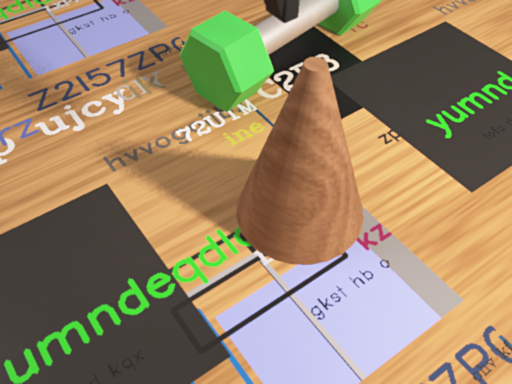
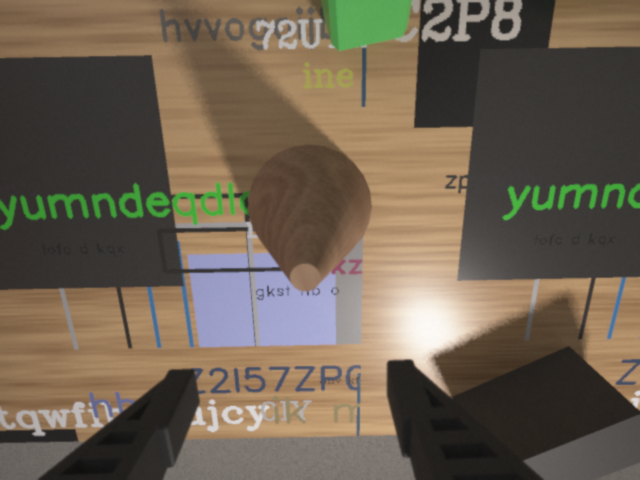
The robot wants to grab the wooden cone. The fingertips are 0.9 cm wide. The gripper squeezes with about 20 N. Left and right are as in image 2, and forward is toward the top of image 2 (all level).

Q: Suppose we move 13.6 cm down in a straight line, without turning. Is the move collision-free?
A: No.
